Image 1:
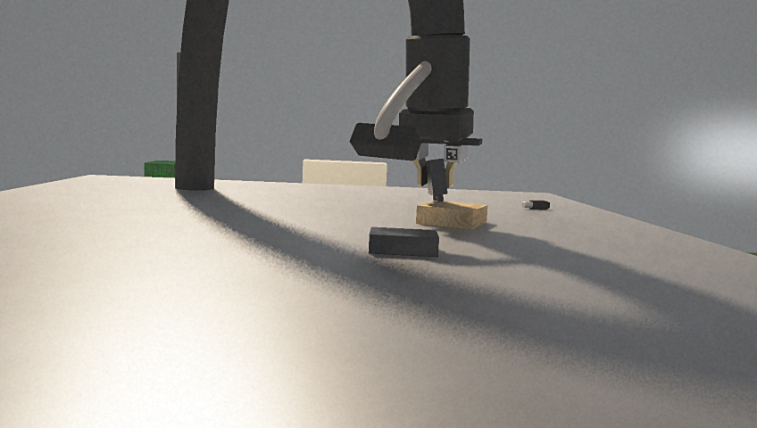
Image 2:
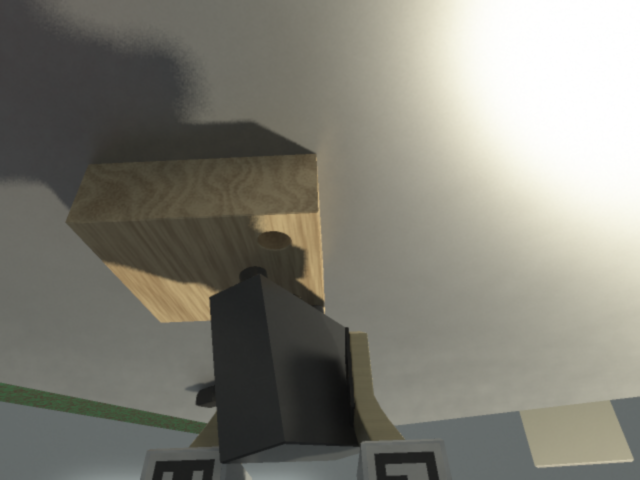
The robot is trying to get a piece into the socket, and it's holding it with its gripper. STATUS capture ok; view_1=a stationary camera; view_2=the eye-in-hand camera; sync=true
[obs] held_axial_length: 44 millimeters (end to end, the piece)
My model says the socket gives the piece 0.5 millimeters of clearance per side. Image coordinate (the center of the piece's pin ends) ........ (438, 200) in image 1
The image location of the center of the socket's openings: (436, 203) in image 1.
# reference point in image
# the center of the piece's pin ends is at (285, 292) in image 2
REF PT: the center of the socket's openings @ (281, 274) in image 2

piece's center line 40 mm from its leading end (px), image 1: (434, 163)
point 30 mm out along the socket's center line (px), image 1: (438, 175)
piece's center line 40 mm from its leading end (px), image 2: (312, 435)
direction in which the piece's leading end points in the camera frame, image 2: [-0.21, -0.81, 0.55]
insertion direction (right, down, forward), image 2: [-0.03, -0.83, 0.56]
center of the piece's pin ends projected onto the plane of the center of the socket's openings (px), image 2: (285, 285)
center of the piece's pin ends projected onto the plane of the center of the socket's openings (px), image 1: (438, 203)
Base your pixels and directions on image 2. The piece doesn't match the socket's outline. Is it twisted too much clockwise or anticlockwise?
anticlockwise
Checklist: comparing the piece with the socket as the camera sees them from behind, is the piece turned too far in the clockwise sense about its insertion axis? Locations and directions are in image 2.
No
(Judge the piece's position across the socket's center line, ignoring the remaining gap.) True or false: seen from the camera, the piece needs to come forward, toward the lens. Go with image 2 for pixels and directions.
True
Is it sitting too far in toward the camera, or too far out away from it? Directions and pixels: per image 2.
Too far out away from it
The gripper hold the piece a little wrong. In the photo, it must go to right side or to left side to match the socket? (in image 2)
Left side
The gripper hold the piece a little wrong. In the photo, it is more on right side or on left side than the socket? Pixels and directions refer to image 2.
Right side
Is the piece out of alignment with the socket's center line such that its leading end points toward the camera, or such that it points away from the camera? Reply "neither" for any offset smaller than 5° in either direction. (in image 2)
neither
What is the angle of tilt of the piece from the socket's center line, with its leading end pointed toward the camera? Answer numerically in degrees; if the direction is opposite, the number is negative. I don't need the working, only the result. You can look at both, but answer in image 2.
-1
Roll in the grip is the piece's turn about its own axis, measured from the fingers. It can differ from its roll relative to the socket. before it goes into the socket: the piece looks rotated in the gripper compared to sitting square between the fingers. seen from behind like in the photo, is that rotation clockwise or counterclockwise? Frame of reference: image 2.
counterclockwise
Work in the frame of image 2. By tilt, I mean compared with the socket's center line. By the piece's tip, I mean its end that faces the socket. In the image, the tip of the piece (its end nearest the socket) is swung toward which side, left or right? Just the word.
left
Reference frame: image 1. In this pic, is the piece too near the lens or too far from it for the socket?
Too far
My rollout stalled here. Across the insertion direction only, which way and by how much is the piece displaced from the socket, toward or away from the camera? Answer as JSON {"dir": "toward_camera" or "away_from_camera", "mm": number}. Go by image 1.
{"dir": "away_from_camera", "mm": 6.9}
